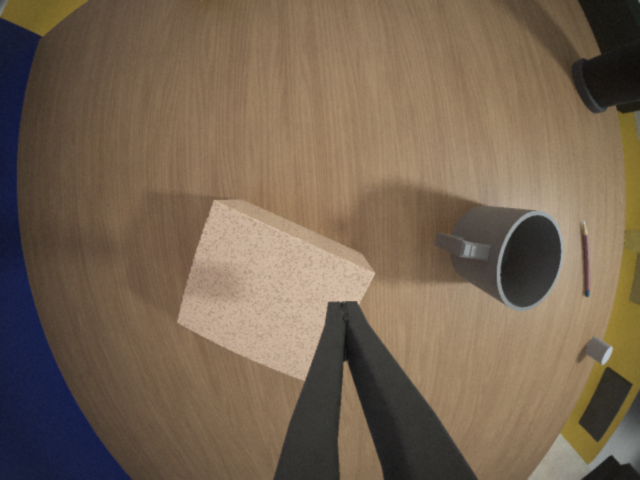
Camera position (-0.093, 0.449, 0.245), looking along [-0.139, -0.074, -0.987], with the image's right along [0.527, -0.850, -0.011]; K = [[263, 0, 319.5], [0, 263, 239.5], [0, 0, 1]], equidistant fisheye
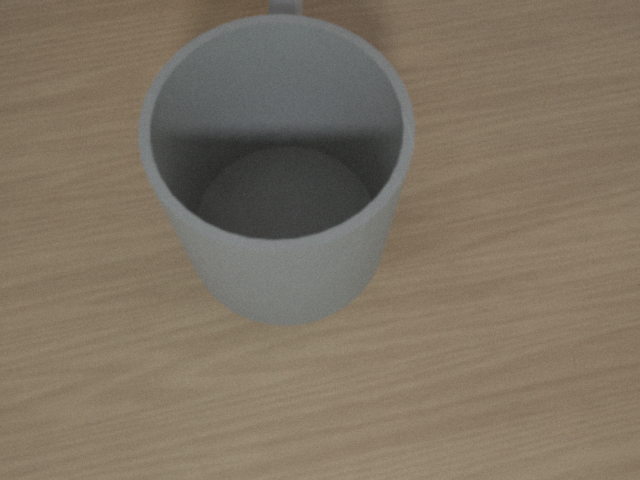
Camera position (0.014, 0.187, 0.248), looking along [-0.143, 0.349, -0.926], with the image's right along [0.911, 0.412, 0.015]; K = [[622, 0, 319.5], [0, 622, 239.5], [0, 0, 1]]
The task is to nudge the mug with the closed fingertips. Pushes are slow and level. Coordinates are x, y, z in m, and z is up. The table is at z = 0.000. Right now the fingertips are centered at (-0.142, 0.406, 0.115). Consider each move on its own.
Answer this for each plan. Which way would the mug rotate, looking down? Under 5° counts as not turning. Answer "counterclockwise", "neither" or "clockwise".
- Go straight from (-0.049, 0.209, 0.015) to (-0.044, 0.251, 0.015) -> neither
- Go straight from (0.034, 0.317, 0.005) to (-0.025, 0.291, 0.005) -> neither
